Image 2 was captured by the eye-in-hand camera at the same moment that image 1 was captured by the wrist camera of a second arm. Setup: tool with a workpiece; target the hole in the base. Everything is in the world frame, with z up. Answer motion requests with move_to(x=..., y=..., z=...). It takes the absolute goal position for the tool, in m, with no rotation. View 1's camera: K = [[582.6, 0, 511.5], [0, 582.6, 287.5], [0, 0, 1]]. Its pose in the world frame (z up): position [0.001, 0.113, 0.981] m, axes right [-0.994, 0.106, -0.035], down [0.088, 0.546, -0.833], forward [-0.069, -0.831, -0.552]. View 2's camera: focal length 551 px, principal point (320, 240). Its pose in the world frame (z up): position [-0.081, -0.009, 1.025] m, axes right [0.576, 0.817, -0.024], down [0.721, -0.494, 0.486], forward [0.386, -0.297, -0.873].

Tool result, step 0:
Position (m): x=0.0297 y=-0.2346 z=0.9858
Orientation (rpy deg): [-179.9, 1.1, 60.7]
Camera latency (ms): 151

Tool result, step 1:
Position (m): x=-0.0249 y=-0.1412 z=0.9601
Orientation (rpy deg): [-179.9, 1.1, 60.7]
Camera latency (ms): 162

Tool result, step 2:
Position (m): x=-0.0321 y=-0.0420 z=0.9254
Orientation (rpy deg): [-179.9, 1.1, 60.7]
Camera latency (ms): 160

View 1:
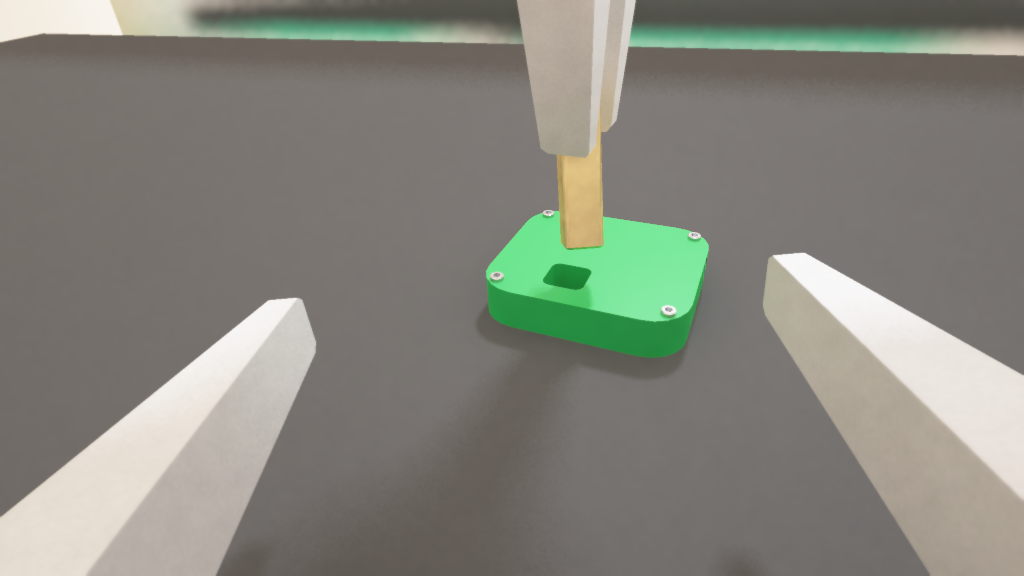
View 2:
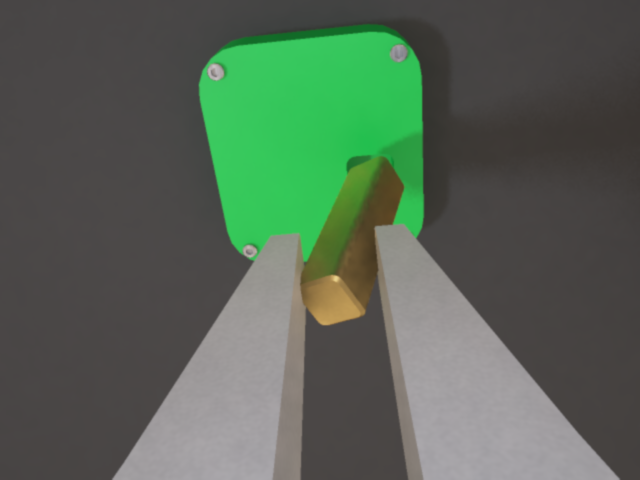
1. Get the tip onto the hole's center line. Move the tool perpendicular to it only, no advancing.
move_to(x=-0.0287, y=-0.0452, z=0.9254)

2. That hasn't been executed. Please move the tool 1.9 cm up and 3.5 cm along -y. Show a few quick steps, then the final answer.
Now at x=-0.0321 y=-0.0420 z=0.9254
Move by x=0.0000 y=-0.0350 z=0.0190
x: -0.0321 + 0.0000 = -0.0321
y: -0.0420 - 0.0350 = -0.0770
z: 0.9254 + 0.0190 = 0.9444
=> move_to(x=-0.0321, y=-0.0770, z=0.9444)

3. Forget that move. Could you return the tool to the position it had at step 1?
move_to(x=-0.0249, y=-0.1412, z=0.9601)
